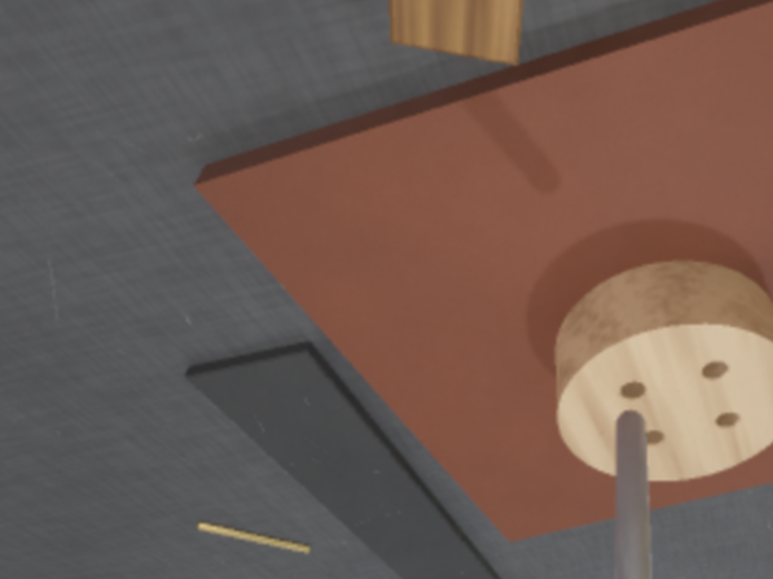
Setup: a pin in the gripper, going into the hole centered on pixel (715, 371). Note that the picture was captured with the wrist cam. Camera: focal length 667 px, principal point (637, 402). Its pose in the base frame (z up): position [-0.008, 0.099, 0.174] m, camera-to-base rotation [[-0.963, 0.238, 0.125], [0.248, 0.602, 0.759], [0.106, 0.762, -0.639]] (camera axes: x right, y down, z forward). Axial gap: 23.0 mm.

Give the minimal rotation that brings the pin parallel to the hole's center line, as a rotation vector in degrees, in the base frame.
[-3, -4, 0]
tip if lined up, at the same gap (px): (733, 444)

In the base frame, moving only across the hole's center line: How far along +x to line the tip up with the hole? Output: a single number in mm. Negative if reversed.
-19.5

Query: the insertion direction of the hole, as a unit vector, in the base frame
[0.00, 0.00, -1.00]
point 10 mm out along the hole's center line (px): (722, 401)
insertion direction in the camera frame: [-0.11, -0.76, 0.64]

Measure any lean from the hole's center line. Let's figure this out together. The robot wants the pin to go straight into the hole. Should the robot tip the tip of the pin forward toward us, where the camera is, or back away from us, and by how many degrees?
Forward toward us, 2 degrees.

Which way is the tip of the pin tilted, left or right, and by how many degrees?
Right, 4 degrees

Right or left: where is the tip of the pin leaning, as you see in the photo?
right

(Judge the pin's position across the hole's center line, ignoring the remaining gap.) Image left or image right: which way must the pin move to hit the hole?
Image right

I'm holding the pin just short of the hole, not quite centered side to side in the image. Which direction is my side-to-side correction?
Rightward.
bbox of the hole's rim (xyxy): [702, 362, 728, 379]

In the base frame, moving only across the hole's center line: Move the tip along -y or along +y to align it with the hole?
+y
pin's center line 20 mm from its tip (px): (632, 492)
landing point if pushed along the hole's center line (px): (620, 337)

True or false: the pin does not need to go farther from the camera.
False
